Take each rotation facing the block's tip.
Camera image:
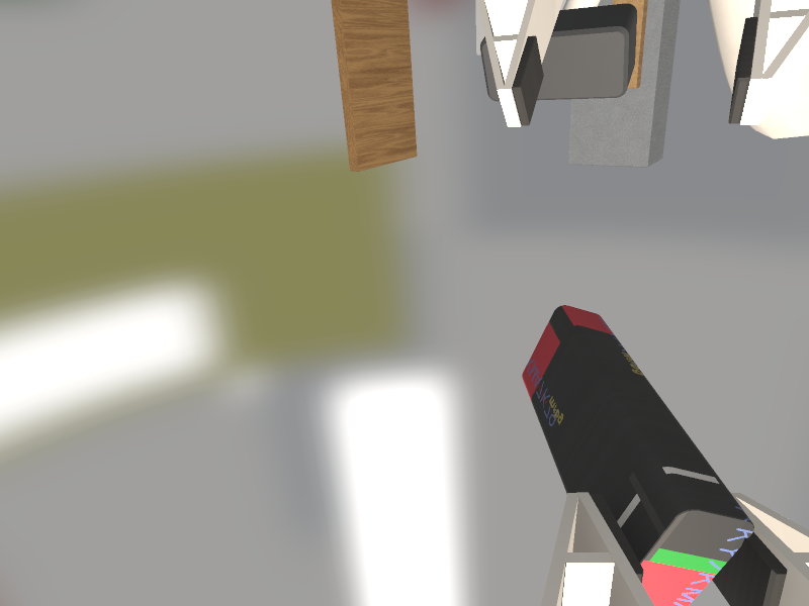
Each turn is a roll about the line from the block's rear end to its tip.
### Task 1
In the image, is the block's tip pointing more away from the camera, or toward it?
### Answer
away
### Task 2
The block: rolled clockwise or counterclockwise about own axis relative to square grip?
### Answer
counterclockwise
